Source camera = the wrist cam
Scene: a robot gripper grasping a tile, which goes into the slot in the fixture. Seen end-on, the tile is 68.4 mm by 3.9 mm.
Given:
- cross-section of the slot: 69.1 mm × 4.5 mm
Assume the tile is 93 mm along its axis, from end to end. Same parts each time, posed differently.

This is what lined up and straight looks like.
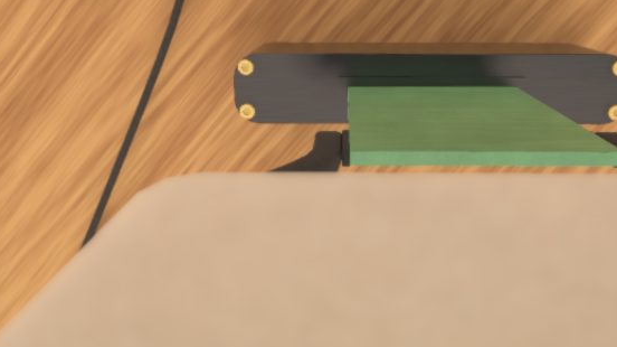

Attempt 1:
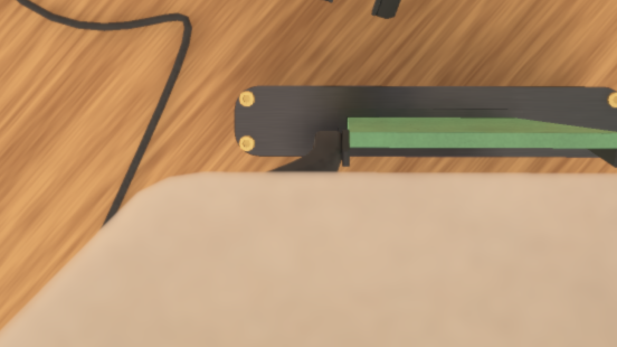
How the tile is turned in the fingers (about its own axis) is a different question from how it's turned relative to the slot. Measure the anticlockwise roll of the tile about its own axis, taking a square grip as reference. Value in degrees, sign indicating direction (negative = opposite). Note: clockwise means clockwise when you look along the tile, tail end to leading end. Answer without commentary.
0
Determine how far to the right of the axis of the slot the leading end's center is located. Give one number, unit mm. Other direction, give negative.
0
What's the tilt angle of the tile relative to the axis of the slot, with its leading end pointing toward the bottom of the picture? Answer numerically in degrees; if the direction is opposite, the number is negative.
0
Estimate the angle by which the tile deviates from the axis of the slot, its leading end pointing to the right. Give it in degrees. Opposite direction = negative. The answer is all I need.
0
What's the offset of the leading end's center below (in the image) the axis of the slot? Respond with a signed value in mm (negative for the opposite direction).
0
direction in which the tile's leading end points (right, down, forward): [0.01, -0.01, 1.00]

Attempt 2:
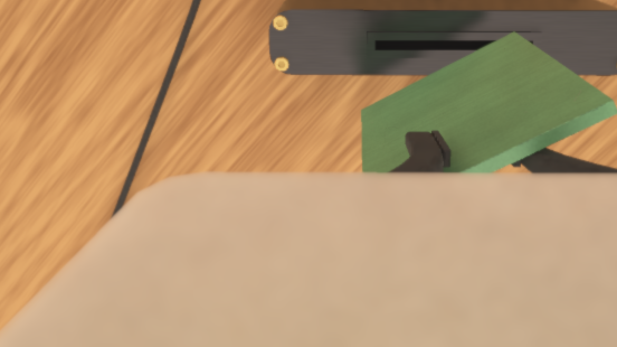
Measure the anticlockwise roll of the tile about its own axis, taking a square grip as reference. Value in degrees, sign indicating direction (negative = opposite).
29
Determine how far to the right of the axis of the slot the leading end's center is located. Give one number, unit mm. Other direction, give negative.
-10
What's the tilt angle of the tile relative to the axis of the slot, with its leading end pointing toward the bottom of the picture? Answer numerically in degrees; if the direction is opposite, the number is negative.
2
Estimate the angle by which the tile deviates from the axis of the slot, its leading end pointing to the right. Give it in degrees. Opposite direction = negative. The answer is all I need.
1
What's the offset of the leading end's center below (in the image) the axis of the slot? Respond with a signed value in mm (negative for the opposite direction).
7
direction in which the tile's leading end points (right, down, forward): [0.03, -0.29, 0.96]

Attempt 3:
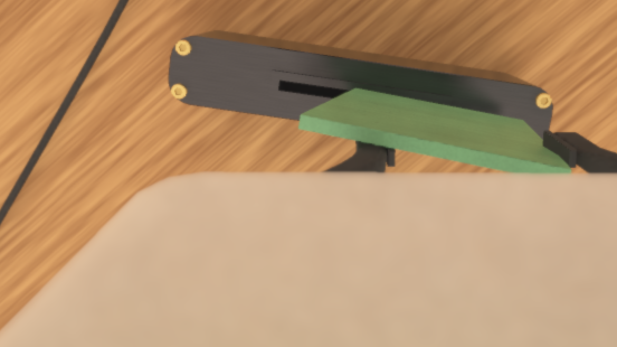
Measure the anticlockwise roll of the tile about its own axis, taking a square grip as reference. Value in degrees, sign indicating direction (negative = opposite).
-10
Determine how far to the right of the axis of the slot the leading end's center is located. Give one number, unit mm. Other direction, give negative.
31
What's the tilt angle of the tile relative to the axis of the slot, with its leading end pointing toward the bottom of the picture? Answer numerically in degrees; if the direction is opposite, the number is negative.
4
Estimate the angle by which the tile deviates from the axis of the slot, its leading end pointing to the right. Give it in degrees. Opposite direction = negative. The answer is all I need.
10
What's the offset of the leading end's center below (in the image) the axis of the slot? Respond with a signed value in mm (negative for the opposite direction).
3
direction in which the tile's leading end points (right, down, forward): [0.18, -0.10, 0.98]

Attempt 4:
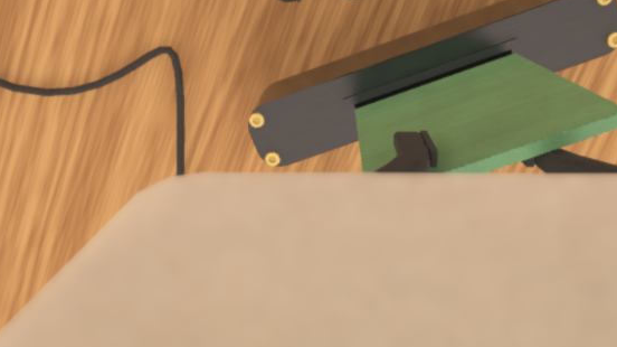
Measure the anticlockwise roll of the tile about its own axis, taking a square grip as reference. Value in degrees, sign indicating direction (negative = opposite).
20
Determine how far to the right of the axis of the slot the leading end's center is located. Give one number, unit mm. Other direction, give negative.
0
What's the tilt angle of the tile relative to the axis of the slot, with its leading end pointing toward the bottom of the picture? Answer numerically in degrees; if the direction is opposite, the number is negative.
0
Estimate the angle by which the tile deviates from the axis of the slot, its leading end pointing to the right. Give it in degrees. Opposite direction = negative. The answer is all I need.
0
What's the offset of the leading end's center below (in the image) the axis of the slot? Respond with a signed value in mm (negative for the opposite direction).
0
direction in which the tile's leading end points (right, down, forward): [-0.01, -0.23, 0.97]

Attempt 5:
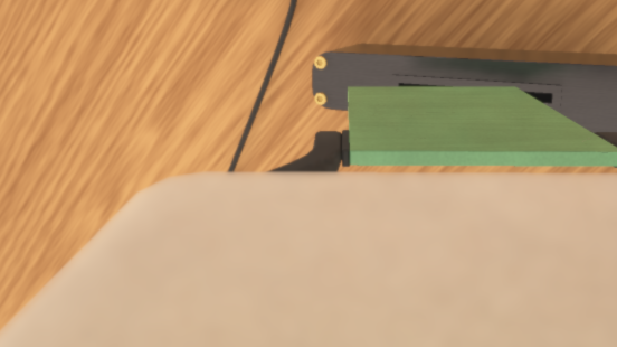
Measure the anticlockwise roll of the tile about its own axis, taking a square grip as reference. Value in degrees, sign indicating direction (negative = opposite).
0
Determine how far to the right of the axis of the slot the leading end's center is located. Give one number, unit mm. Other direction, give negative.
-11
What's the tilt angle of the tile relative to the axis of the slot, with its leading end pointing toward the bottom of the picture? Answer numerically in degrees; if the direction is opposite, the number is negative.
0
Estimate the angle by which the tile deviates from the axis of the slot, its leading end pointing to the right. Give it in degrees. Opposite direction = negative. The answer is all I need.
-22
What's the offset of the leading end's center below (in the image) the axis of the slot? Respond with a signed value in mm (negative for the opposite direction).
-5
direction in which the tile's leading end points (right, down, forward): [0.01, -0.20, 0.98]

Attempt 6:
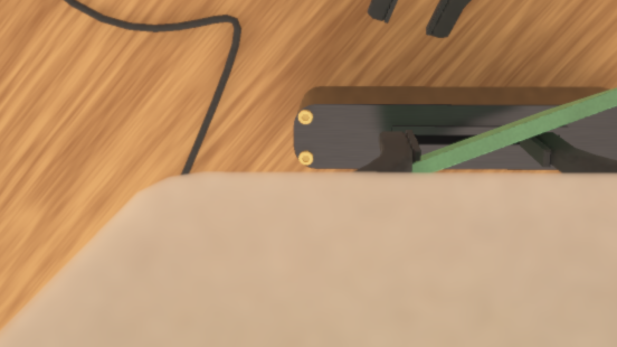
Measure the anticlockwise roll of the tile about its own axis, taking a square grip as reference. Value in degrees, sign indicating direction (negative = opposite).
20
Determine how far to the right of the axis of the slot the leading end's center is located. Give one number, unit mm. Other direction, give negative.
-8
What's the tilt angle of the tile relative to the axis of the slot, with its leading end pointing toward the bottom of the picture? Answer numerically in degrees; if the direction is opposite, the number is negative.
18
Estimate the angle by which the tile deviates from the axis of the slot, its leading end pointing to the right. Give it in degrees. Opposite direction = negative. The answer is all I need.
2
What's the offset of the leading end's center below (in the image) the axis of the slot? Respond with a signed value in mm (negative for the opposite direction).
-2
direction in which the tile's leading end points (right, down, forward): [0.04, 0.11, 0.99]
